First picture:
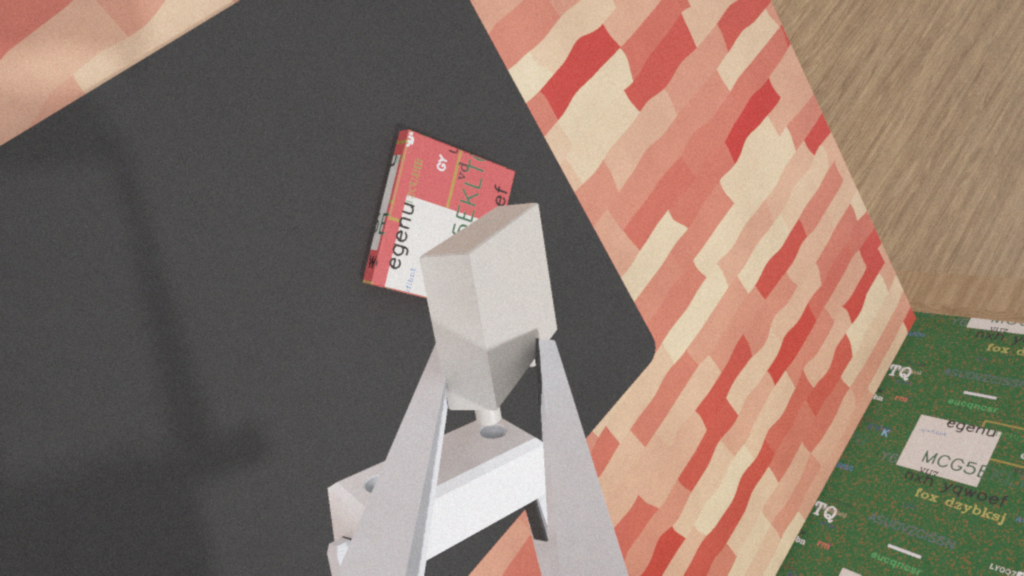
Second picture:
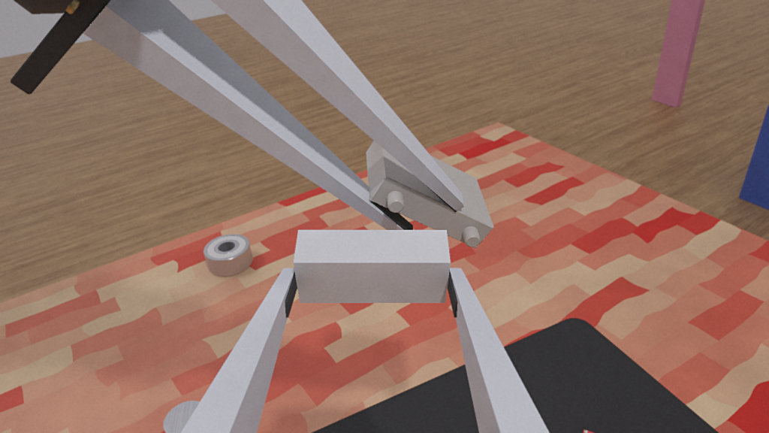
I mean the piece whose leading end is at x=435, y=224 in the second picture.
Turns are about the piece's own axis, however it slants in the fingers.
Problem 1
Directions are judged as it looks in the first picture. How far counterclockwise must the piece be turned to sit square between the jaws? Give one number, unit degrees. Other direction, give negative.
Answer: 19
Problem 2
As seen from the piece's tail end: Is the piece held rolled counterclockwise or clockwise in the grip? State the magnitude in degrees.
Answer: 19° clockwise
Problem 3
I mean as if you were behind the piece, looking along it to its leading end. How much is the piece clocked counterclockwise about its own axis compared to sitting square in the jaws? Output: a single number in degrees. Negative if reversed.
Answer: -19
